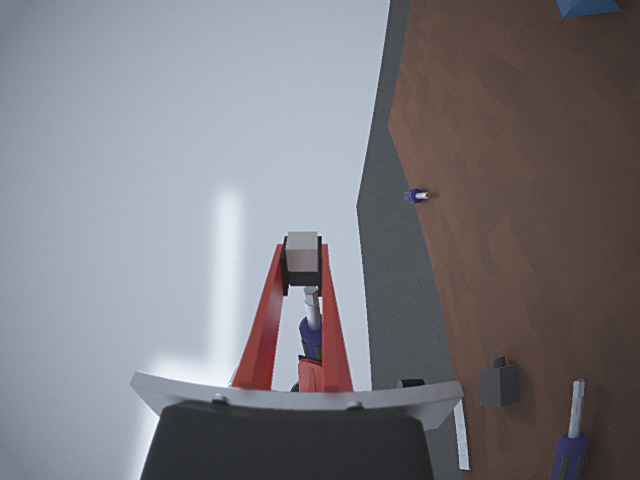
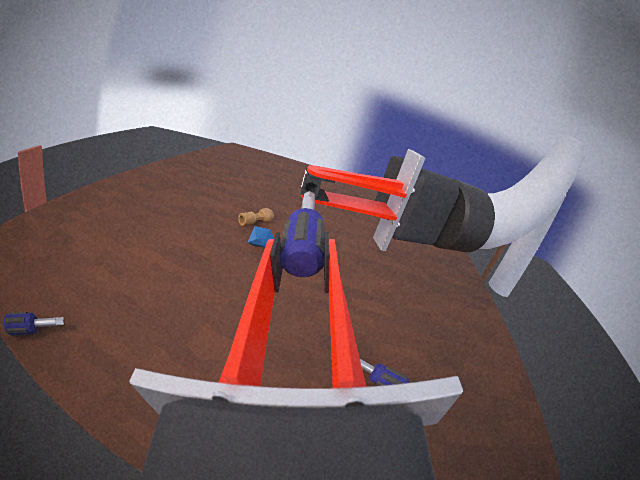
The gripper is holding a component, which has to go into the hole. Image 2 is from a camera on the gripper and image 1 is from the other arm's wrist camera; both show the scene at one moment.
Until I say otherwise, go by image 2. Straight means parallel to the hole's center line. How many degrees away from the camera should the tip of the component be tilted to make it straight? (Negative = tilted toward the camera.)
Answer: 3°
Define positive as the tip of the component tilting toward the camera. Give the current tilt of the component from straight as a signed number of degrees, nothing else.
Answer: 3
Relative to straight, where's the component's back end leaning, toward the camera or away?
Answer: It's leaning away from the camera.
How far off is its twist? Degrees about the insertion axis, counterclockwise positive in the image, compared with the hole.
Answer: +11
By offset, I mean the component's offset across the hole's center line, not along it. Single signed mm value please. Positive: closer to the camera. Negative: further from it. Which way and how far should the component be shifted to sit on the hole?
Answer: 2.7
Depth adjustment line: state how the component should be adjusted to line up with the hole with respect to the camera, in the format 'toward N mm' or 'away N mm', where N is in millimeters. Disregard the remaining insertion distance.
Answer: toward 2.7 mm
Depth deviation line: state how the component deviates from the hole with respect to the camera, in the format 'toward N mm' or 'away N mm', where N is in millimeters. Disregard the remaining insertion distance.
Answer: away 2.7 mm
